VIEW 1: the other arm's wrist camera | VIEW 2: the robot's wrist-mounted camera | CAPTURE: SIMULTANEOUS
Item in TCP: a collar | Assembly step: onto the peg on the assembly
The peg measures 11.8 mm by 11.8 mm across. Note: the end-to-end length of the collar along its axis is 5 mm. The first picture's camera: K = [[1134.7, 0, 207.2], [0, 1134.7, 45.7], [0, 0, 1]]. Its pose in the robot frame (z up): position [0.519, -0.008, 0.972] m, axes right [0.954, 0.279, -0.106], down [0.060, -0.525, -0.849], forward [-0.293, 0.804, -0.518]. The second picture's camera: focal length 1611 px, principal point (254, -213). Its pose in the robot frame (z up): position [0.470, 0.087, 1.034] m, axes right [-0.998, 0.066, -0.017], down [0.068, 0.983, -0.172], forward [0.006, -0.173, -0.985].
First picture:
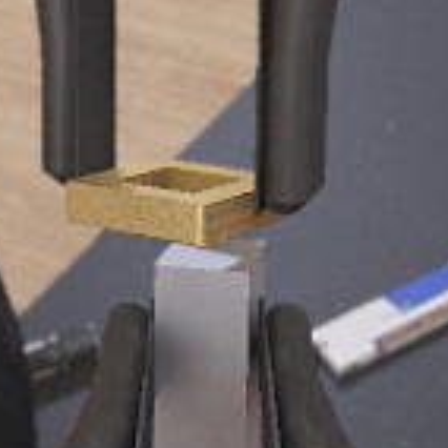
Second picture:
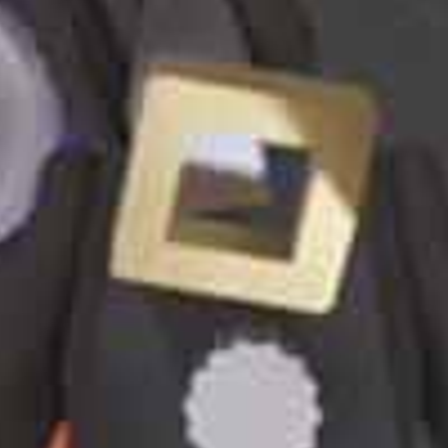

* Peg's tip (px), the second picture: (198, 156)

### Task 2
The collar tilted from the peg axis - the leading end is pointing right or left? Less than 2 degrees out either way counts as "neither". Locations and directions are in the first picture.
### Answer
neither

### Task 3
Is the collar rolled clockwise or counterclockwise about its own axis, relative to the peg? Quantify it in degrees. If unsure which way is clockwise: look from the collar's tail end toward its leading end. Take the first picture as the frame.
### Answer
21 degrees clockwise

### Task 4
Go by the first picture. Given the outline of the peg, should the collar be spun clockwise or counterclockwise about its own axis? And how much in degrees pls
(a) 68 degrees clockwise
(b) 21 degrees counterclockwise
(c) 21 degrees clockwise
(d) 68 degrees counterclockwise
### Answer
b
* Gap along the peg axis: 4 mm
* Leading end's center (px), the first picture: (179, 218)

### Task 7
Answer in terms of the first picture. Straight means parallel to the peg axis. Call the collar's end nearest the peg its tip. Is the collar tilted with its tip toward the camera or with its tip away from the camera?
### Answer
It's tilted 4° with its tip toward the camera.
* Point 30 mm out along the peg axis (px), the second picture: (189, 329)
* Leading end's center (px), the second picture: (241, 167)
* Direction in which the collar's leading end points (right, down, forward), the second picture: [-0.02, -0.30, 0.95]
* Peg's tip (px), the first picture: (211, 252)
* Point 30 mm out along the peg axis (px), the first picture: (215, 21)
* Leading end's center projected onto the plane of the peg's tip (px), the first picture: (178, 251)
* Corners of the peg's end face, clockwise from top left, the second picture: (127, 109), (249, 91), (268, 202), (148, 220)

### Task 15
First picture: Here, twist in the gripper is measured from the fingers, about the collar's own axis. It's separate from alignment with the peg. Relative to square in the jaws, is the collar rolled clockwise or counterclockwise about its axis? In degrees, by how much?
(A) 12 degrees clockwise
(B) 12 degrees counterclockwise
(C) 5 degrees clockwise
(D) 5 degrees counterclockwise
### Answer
A
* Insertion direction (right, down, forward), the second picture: [-0.01, -0.23, 0.97]
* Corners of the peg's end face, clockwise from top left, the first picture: (178, 234), (264, 242), (248, 272), (155, 264)
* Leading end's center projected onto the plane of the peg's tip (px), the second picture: (241, 146)

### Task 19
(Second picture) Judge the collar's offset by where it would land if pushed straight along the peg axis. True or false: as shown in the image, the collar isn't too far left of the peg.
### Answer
True
